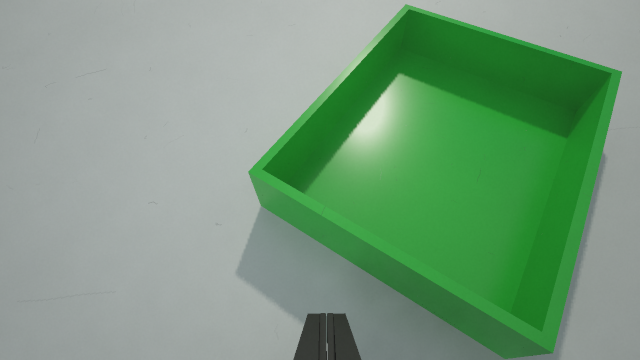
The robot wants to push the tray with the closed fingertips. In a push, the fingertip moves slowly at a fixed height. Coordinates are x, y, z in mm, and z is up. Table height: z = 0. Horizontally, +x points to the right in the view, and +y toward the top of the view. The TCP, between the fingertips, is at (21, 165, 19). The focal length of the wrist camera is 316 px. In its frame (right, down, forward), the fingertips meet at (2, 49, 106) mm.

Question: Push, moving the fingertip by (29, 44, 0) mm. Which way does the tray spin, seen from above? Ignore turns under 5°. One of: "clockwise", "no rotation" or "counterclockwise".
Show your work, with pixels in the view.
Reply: The push goes from (326, 325) to (396, 207).
In the view, it goes mostly up.
The center of mass is at (439, 145). Projected to the push's height, it's at (445, 132).
The push's line passes through the center of mass.
Pushing up, through the center of mass, slides it with almost no turn.
Answer: no rotation
